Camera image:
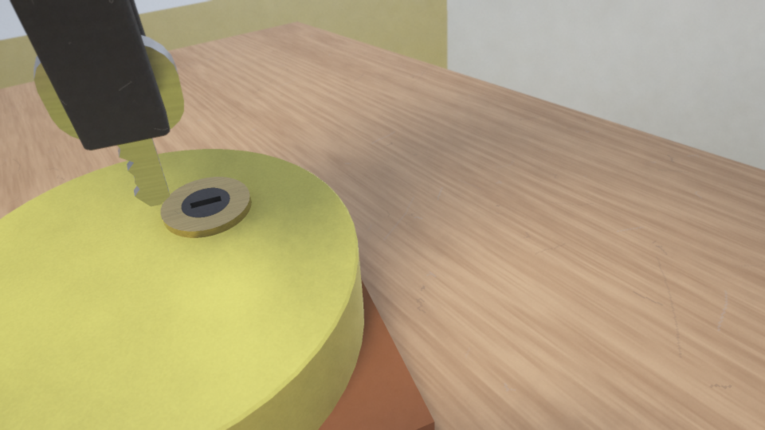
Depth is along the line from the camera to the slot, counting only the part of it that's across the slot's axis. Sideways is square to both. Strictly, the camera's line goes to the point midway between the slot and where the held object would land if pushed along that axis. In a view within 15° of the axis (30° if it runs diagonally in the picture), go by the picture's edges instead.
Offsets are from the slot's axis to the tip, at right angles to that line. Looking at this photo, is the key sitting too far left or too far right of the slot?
It's sitting too far left.
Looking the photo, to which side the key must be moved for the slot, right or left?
Right
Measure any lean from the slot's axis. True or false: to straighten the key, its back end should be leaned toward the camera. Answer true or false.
false
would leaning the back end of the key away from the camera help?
yes
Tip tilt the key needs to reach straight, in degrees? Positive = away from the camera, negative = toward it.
-18°
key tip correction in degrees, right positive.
3
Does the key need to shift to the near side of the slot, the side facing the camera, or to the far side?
far
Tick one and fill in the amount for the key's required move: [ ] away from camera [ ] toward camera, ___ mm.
Away from camera, 4.3 mm
